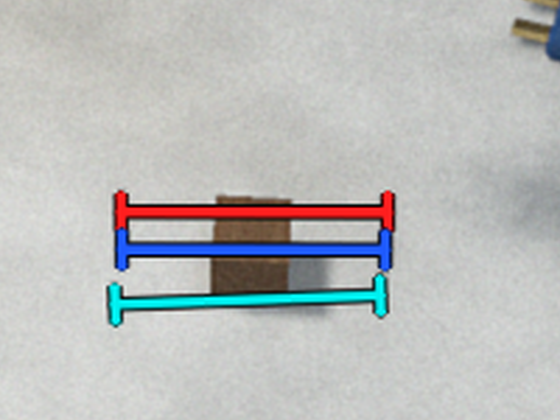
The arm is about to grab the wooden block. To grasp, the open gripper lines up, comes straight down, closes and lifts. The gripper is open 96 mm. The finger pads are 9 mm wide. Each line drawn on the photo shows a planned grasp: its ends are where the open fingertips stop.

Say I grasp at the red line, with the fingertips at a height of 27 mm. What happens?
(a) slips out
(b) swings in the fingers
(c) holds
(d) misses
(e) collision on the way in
d
